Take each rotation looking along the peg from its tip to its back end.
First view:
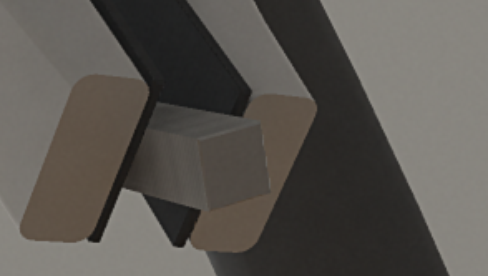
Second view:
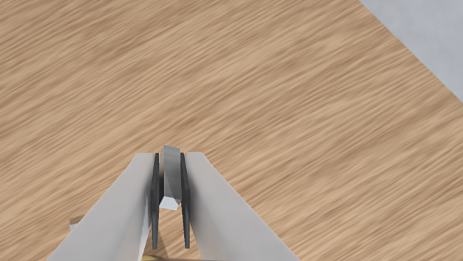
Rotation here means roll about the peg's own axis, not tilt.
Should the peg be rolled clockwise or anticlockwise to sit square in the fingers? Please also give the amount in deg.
clockwise, 19°
